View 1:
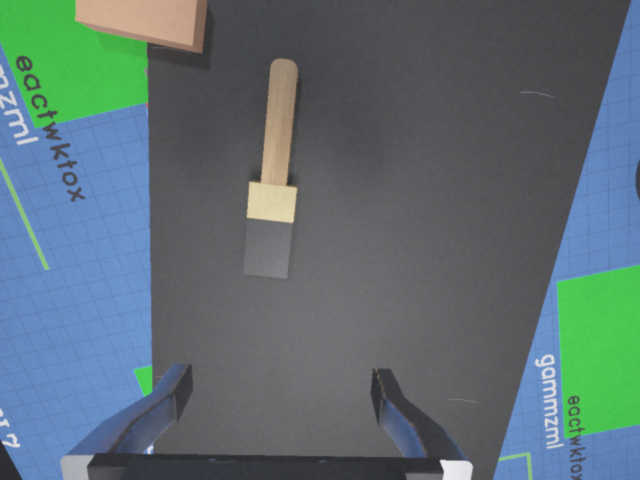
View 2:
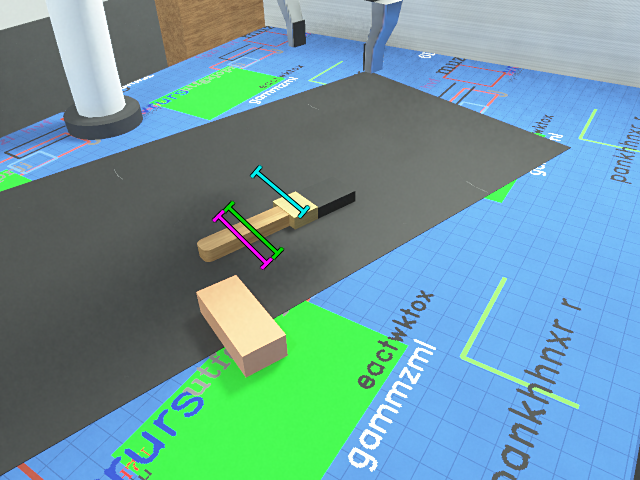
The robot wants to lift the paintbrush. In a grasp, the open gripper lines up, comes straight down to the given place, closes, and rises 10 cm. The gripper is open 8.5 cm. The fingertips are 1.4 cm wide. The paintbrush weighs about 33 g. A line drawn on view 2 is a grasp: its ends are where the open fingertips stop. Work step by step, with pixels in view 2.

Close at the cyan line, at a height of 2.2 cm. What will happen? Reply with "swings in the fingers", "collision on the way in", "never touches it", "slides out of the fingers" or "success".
Open fingertips: (256, 171) and (303, 211)
Way in: clear.
Between the pads: nothing. They close 0.9 cm short of it.
Answer: never touches it
